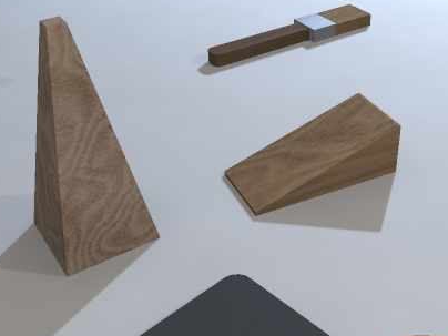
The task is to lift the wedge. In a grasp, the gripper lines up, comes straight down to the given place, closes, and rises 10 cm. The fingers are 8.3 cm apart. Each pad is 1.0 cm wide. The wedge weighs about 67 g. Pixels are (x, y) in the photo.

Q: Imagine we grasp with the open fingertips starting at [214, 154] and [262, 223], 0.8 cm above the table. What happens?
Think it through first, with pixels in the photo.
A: Way in: clear.
Between the pads: nothing. They close 0.4 cm short of it.
Answer: The fingers miss it, and close on air.
